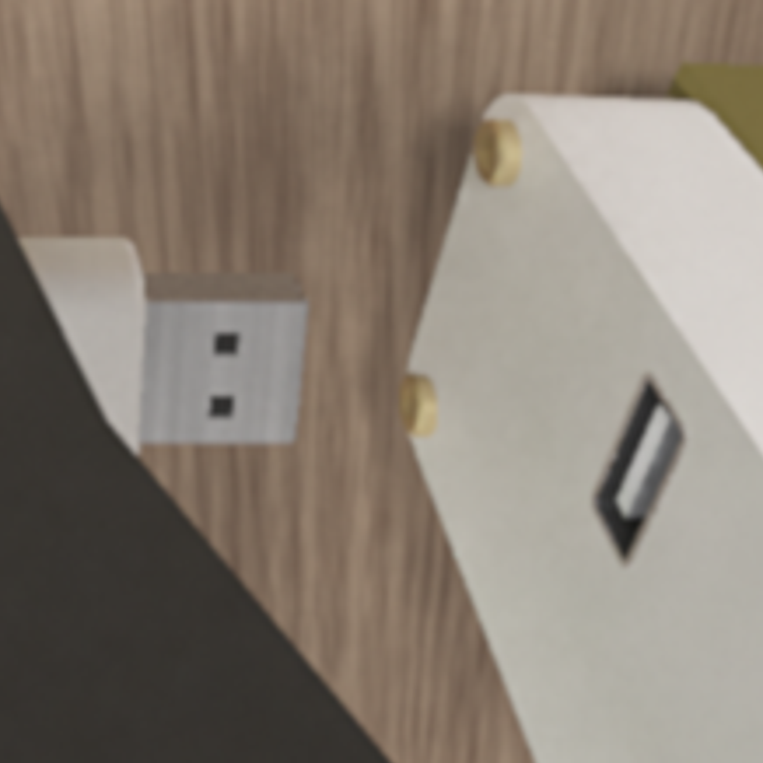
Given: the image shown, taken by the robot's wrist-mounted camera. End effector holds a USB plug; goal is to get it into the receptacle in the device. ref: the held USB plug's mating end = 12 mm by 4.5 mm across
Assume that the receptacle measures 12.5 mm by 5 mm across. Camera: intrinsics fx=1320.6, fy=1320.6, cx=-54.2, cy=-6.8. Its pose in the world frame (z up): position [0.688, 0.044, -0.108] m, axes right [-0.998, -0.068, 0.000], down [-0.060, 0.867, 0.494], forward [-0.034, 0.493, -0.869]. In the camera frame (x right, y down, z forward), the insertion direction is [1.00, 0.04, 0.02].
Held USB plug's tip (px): (294, 357)
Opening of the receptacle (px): (636, 471)
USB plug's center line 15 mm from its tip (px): (92, 357)
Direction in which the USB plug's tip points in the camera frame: [1.00, 0.00, 0.00]
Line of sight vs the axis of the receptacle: 61.7°
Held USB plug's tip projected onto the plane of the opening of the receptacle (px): (571, 367)
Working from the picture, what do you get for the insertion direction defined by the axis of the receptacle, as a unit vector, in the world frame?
[-1.00, -0.02, 0.00]
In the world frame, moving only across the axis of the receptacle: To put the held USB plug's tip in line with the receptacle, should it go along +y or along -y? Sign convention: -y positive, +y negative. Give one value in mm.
+0.8
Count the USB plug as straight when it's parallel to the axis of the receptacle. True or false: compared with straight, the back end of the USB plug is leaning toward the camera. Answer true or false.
false
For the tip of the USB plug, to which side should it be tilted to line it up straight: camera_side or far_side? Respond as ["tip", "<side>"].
["tip", "far_side"]
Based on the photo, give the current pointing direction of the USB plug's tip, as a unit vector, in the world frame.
[-1.00, -0.07, 0.00]
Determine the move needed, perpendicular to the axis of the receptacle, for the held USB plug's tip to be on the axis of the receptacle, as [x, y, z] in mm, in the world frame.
[0.0, -0.8, 10.2]
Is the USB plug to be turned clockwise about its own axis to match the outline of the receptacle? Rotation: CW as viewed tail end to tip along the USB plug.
Yes
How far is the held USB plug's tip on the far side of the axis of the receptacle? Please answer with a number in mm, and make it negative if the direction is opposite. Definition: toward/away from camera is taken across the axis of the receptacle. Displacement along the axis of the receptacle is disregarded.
+7.6
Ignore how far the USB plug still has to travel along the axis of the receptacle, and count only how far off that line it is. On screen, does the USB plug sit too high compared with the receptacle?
Yes
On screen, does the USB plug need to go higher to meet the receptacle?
No
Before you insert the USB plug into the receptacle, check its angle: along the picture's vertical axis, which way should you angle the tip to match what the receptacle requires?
Down
